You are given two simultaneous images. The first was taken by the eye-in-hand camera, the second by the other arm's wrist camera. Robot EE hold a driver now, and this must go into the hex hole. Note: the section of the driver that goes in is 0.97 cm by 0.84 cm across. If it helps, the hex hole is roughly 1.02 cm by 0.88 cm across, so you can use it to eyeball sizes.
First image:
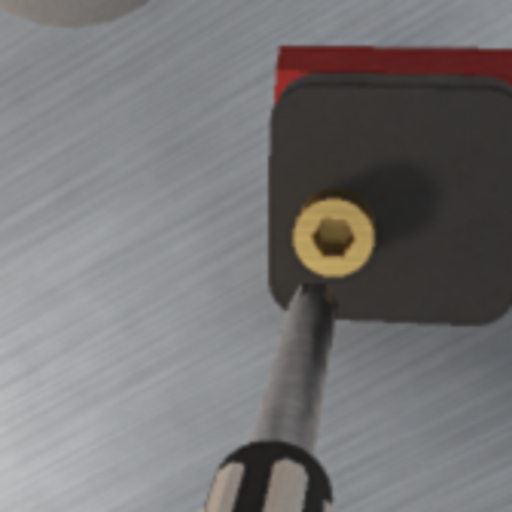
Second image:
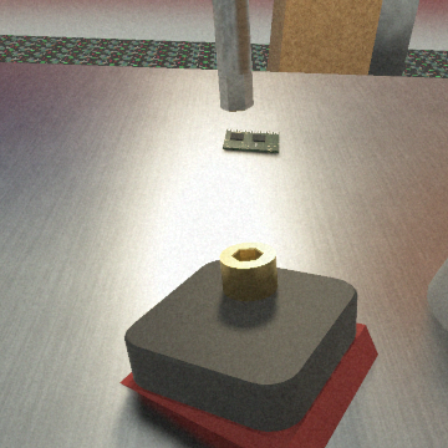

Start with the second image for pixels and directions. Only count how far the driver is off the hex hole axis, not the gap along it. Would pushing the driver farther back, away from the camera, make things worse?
Yes

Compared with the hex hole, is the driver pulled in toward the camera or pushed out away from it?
Pushed out

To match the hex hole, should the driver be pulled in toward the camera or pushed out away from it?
Pulled in
